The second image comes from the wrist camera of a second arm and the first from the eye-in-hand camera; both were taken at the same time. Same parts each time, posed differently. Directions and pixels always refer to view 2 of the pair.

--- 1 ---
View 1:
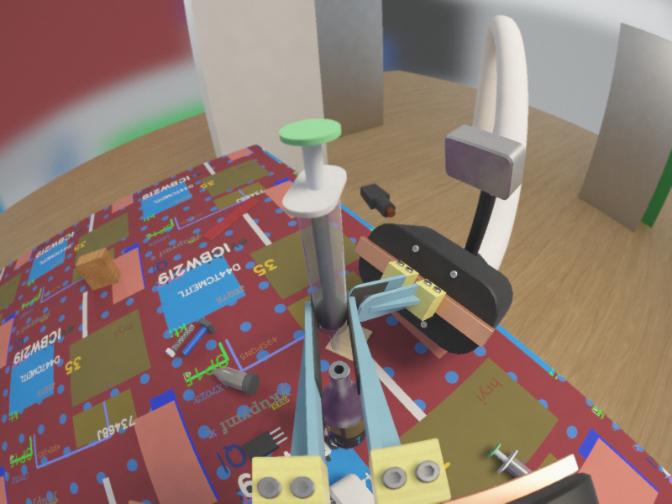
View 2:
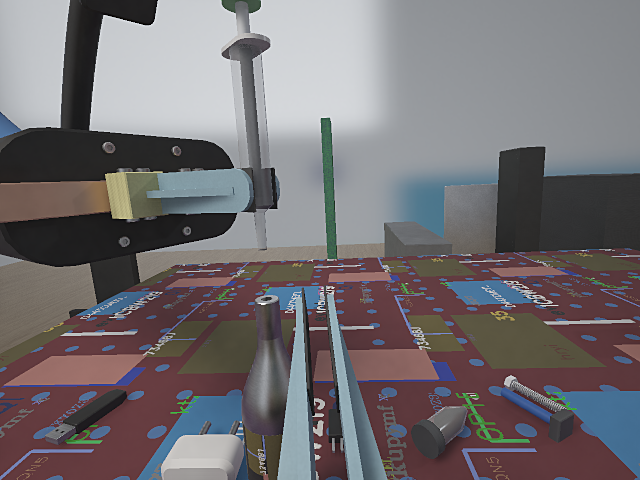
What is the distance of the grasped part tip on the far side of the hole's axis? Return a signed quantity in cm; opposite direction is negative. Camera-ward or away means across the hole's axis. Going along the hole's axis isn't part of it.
0.00

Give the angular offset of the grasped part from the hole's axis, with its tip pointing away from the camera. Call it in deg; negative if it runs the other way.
0

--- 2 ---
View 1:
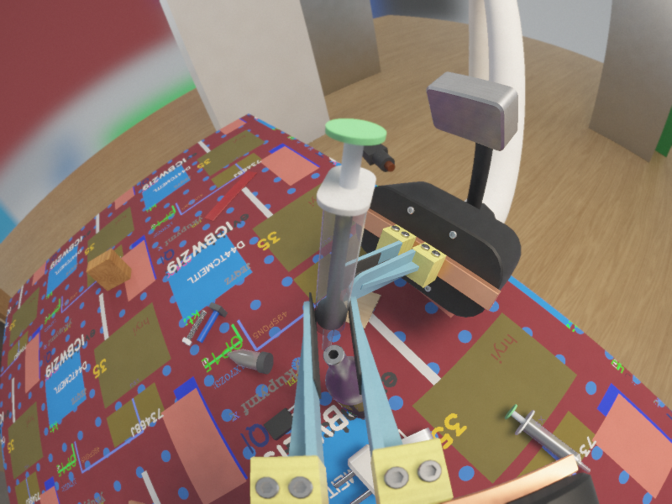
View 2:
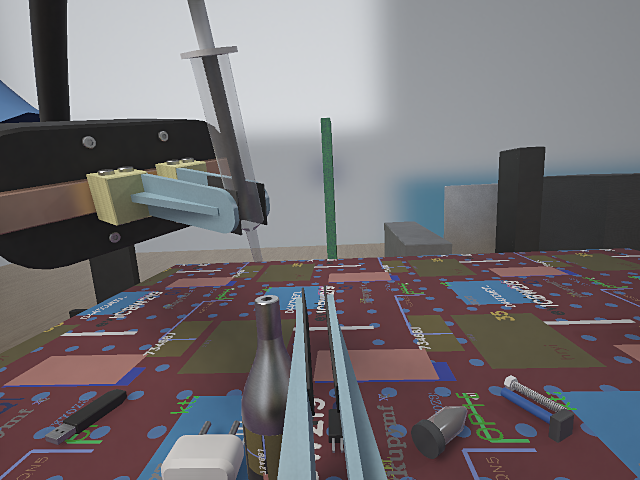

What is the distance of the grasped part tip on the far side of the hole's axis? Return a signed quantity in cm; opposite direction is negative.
0.21

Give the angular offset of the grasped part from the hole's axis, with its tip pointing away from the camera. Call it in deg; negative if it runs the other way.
18
